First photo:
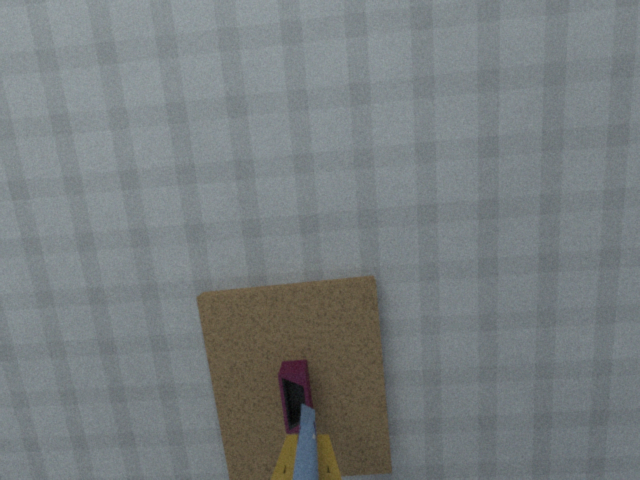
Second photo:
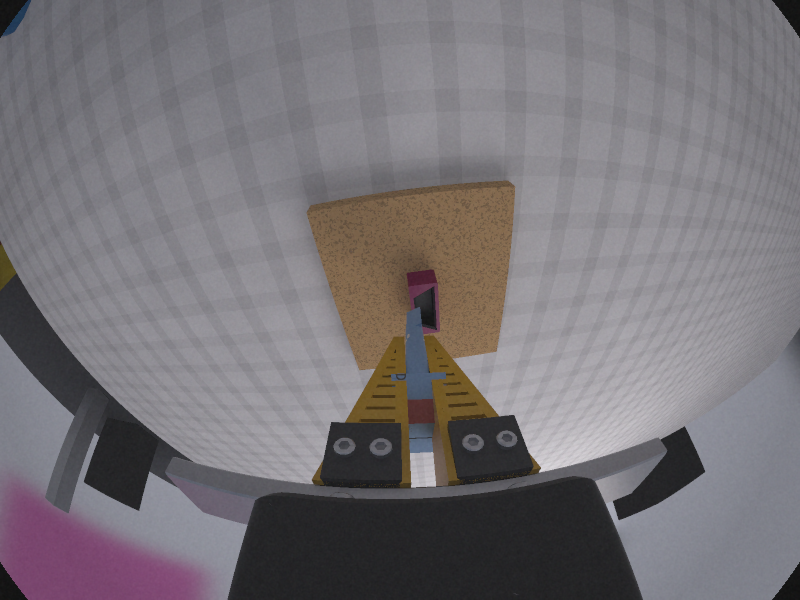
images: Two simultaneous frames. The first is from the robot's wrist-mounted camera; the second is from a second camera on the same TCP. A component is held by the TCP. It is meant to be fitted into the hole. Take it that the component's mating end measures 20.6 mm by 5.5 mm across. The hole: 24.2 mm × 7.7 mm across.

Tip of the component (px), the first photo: (308, 424)
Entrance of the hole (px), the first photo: (295, 403)
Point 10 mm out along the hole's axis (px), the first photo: (292, 420)
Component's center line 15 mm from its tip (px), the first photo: (307, 456)
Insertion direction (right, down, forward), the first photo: [0.03, -0.15, 0.99]
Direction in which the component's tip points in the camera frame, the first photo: [-0.01, -0.16, 0.99]
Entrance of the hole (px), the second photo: (425, 310)
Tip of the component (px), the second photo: (412, 324)
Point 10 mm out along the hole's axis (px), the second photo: (428, 326)
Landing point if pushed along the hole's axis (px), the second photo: (410, 309)
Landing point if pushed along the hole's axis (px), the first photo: (310, 407)
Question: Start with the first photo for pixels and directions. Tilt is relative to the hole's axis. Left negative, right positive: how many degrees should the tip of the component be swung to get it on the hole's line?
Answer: 3°
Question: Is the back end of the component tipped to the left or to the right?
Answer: right
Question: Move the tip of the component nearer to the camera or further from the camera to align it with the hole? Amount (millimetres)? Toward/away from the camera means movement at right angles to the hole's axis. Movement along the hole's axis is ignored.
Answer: 1 mm nearer
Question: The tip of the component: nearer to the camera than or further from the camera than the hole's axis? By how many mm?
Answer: 1 mm further
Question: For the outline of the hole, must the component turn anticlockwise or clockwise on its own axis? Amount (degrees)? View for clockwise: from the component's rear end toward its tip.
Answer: 6° anticlockwise
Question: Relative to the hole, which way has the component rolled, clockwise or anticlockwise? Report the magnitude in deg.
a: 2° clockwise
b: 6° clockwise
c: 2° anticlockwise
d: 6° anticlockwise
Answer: b
